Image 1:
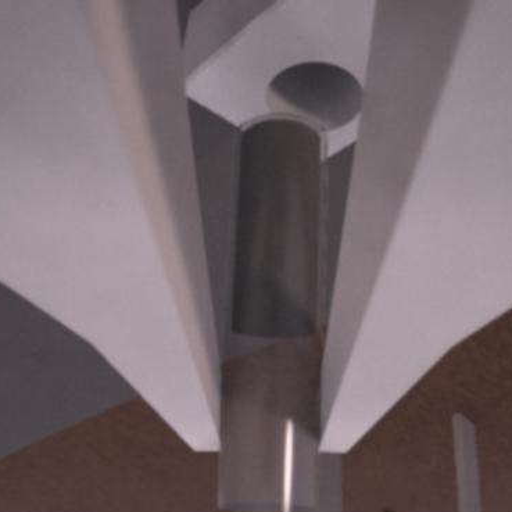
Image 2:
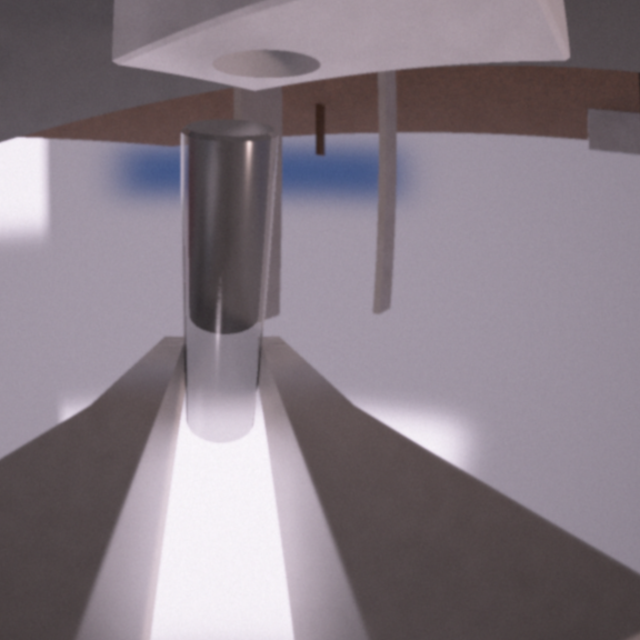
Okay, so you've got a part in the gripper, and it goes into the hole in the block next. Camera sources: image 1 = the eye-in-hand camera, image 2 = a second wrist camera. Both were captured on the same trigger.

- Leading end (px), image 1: (281, 133)
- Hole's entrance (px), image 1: (314, 98)
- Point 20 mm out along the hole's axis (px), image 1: (317, 152)
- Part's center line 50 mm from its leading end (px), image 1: (273, 343)
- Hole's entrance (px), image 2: (266, 65)
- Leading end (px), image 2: (230, 126)
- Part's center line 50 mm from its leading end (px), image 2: (223, 322)
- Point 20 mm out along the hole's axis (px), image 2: (266, 154)
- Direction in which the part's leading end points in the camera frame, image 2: [0.03, -0.85, -0.53]
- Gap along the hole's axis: 1.4 cm
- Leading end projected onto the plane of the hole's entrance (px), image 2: (229, 64)
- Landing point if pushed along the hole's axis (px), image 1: (281, 96)

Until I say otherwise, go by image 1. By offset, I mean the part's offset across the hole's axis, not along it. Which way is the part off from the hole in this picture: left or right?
left

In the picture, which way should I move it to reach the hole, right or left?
right

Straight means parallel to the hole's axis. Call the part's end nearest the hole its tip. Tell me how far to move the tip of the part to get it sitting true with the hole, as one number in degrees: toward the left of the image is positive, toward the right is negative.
3°

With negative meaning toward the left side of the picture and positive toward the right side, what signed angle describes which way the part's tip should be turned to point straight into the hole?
-3°

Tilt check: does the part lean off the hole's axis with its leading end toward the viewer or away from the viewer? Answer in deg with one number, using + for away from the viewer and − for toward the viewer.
-19
